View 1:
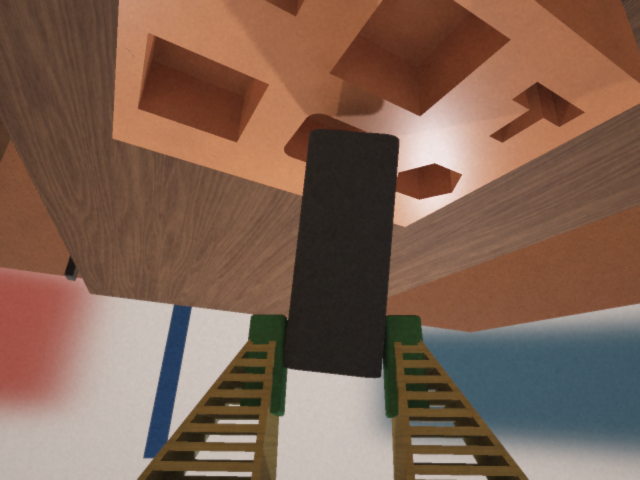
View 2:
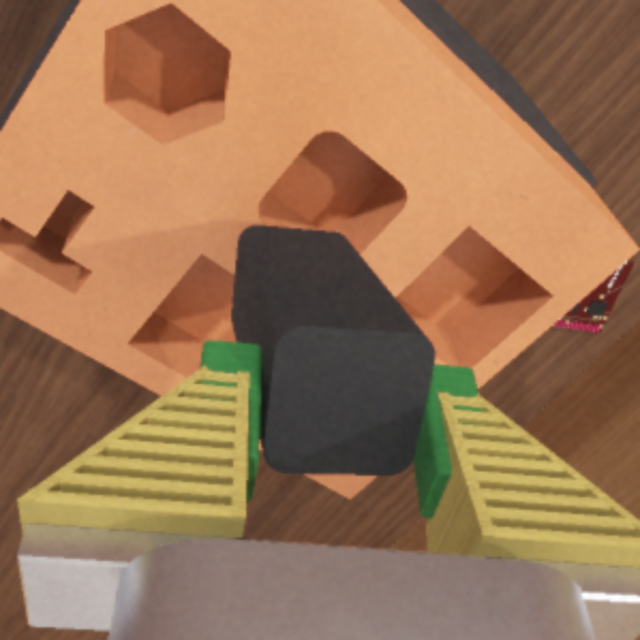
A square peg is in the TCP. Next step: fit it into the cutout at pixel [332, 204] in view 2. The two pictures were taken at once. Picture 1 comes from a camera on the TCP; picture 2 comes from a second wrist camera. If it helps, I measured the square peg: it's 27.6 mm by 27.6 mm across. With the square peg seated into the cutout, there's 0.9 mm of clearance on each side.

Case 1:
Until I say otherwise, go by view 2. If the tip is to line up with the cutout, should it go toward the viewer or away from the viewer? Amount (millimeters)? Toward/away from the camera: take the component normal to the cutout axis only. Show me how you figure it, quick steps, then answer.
View 2: tip at (290, 284), cutout at (332, 204)
View 1: tip at (353, 149), cutout at (329, 146)
Let g be the gap along the axis, d the offset away from view 2's camera, and s the offset to the right in view 2
s ≈ -13.1 mm
In view 2 it looks 16.4 mm out along the axis: 0.44 g + 0.9 d + 0.06 s = 16.4
In view 1 it looks 0.6 mm out along the axis: 0.81 g - 0.55 d + 0.2 s = 0.6
Solving: g = 12.7 mm, d = 12.9 mm
Answer: Toward, 12.9 mm

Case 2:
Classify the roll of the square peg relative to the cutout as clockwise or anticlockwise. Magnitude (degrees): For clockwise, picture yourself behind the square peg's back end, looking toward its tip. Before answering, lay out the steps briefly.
Across its tip, its midline runs from (234, 279) to (345, 288)
Matched to the cutout, that would run from (245, 251) to (333, 314)
So it's rolled about 31° anticlockwise
Answer: Anticlockwise, 31°

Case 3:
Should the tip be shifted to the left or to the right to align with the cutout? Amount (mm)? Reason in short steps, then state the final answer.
Tip at (290, 284), cutout at (332, 204)
Gap along the axis ≈ 12.9 mm
Pushed straight in, it lands at (288, 258)
Its miss has a component of 52.1 px to the left
Scale that way ≈ 3.98 px/mm
Offset = 52.1 / 3.98 = 13.1 mm
Answer: Right, 13.1 mm

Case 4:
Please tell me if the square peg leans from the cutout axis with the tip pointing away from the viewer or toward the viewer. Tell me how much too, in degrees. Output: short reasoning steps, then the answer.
If it were straight, the square peg would be seen about 31° from end-on
It's seen about 19° from end-on
Its back end leans 31 - 19 = 12° toward the viewer, so its tip points away from the viewer
Answer: Away, 12°

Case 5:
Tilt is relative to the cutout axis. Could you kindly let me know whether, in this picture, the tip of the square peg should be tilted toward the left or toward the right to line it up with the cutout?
The tip should be tilted toward the right.
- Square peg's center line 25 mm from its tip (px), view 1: (346, 224)
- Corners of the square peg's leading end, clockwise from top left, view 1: (307, 127), (401, 135), (391, 167), (315, 161)
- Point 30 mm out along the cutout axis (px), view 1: (326, 217)
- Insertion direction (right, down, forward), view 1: [0.04, -0.93, 0.38]
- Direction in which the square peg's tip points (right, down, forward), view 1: [0.10, -0.98, 0.14]
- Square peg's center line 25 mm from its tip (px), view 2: (307, 318)
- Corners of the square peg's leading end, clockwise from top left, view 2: (239, 223), (353, 233), (337, 339), (229, 333)
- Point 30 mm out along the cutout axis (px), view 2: (345, 264)
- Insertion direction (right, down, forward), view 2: [-0.08, -0.63, 0.77]
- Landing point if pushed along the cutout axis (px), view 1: (354, 118)
